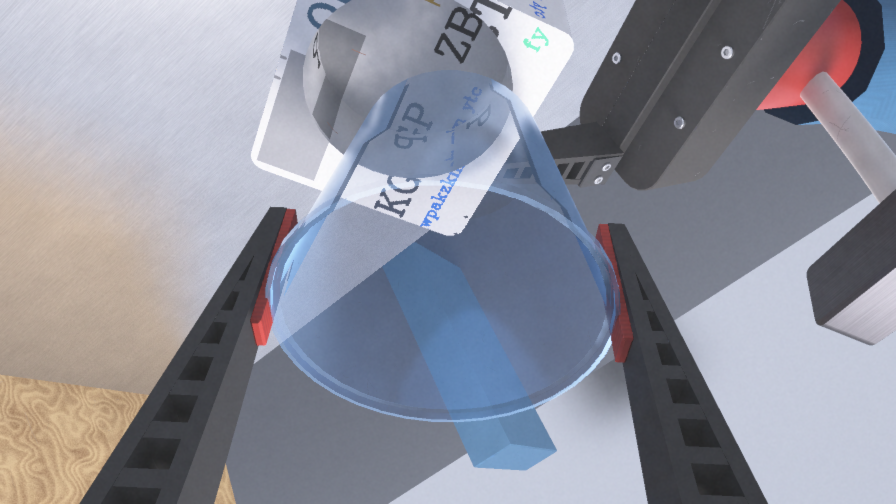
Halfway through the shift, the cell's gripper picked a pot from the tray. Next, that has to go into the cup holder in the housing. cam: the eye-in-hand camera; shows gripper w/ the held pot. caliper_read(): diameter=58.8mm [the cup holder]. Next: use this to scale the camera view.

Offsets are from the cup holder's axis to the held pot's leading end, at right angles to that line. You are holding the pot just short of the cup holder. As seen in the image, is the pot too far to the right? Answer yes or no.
Yes
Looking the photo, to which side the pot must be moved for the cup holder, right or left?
Left
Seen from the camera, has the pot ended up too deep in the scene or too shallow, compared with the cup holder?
Too deep
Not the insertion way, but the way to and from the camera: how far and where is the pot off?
11 mm too far from the camera
